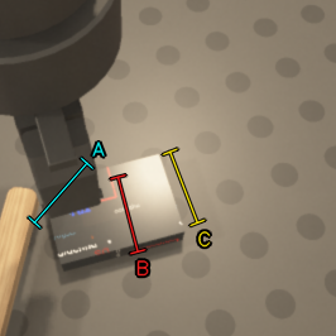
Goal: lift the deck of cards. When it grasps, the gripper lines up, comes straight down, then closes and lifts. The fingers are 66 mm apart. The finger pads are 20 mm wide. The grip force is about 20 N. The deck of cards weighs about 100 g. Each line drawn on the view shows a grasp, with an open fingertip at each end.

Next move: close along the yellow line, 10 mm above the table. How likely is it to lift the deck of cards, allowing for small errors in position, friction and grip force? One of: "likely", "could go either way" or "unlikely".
unlikely
